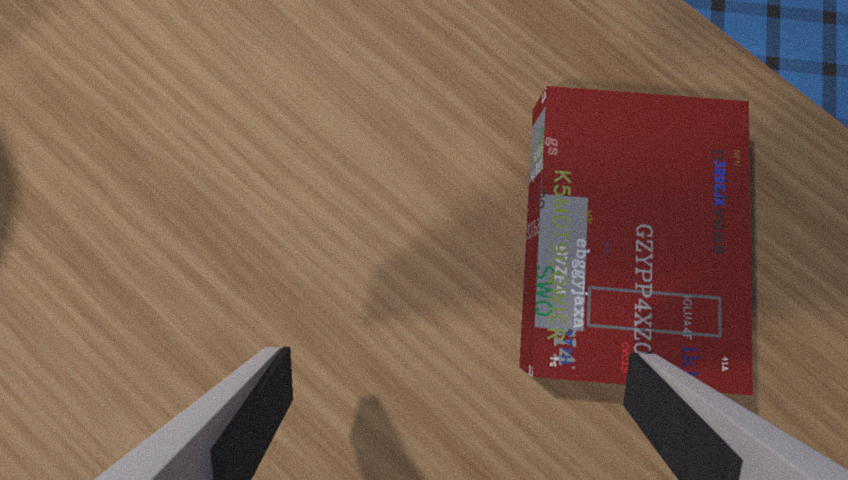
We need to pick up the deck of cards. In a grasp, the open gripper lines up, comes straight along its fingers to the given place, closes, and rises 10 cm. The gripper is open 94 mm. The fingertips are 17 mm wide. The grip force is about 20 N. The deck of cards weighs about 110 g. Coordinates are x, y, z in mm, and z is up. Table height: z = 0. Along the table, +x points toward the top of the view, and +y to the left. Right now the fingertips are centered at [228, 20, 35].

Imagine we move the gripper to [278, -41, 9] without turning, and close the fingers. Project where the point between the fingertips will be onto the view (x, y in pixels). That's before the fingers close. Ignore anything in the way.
[623, 218]

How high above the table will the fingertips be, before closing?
9 mm

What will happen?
It's held firmly, and lifts cleanly.

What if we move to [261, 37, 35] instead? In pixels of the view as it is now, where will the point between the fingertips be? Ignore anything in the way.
[397, 259]

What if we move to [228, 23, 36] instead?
[448, 378]
